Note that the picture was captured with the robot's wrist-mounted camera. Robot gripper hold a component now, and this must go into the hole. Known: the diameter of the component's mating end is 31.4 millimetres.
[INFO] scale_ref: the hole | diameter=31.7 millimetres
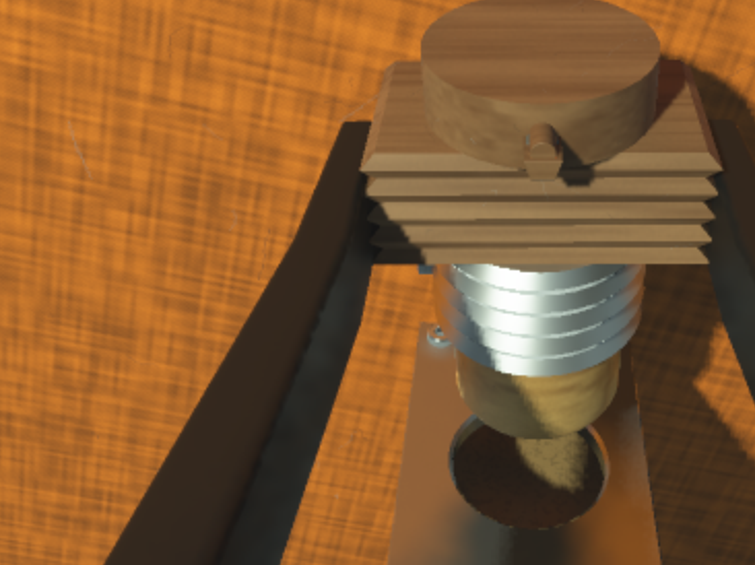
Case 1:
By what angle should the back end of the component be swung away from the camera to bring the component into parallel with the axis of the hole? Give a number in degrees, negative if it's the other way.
3
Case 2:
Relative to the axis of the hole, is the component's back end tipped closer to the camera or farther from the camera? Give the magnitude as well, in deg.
closer, 3°
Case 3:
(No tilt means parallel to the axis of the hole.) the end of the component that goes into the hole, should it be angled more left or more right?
left
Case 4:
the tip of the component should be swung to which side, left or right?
left
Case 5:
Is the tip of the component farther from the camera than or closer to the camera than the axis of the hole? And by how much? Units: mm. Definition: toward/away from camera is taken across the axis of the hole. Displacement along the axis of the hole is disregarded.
0.0 mm
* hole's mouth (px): [529, 459]
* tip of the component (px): [537, 376]
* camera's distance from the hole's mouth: 20.6 cm
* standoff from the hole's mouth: 23.1 mm
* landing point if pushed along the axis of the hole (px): [529, 459]
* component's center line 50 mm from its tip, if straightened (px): [558, 158]
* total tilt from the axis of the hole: 5°
